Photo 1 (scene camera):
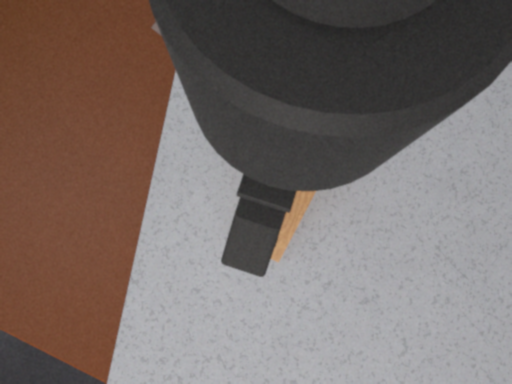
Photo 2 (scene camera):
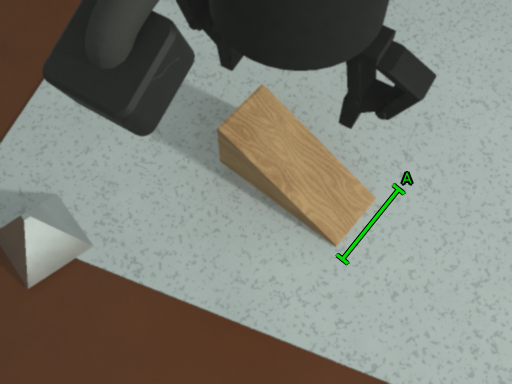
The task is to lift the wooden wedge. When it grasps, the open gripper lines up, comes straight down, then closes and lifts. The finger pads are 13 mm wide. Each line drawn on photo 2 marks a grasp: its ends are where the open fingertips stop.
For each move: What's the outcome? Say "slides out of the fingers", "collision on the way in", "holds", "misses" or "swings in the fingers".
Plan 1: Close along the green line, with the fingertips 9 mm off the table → misses
